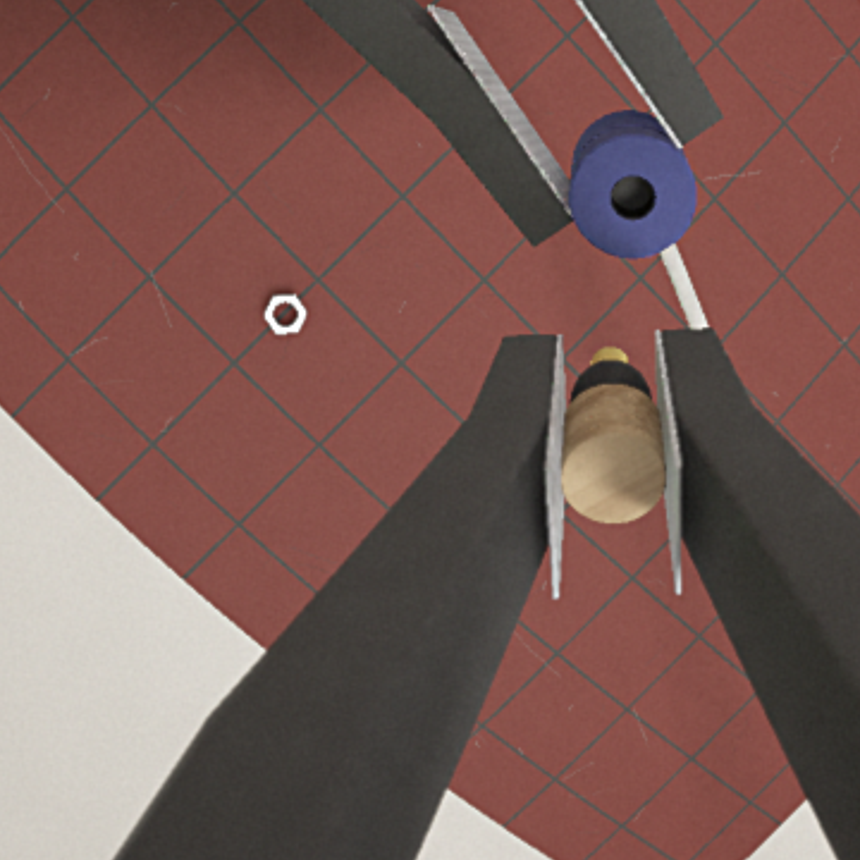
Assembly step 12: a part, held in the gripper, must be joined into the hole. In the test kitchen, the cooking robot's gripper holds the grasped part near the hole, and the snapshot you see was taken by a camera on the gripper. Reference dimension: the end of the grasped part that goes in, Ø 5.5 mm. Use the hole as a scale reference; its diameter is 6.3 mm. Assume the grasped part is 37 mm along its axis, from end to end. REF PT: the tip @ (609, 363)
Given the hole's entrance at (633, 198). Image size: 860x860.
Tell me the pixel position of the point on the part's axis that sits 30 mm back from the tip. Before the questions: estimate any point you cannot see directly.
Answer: (612, 454)

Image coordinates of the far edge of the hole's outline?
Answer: (634, 219)

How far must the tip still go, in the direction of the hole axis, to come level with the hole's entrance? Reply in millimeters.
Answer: Can't tell exactly from nearly end-on: about 0 to 7 mm. A look from the side would help.

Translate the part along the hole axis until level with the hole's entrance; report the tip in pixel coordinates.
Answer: (609, 362)

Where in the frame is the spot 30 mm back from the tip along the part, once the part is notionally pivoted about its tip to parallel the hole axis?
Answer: (612, 454)

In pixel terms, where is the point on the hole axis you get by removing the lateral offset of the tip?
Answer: (633, 198)

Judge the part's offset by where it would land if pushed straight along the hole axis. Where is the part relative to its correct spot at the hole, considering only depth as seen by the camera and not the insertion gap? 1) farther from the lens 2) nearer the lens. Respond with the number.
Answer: 1

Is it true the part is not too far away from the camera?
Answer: No

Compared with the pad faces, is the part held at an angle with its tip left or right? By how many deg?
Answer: 0°
